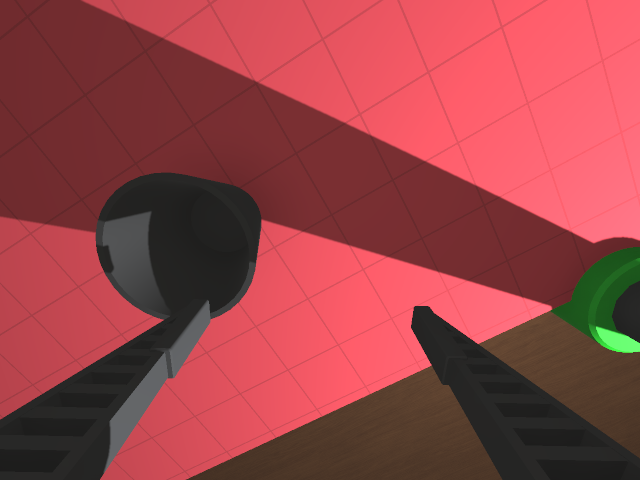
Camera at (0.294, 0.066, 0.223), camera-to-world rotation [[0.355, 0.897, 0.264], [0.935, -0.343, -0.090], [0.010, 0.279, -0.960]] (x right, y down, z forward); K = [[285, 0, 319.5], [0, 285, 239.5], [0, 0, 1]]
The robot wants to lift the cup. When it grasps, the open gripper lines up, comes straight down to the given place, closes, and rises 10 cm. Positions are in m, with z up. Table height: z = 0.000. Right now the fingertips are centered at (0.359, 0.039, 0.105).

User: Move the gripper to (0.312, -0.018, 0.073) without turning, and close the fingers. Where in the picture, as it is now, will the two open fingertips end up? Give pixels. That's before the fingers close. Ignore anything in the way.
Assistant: (96, 242) and (270, 248)

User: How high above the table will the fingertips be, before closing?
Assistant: 0.073 m

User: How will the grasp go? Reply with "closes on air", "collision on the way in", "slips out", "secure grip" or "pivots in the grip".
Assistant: secure grip

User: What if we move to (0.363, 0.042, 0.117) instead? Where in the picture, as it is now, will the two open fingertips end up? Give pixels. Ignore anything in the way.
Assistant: (211, 331) and (430, 337)

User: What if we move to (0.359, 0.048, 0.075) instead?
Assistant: (244, 278) and (411, 283)

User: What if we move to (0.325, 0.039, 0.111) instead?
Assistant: (166, 250) and (394, 257)

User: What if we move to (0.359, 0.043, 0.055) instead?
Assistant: (244, 268) and (393, 273)

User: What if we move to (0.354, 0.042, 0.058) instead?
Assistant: (238, 263) and (390, 268)

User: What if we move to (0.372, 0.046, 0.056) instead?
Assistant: (257, 284) and (403, 288)

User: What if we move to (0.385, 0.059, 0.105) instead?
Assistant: (271, 343) and (465, 348)
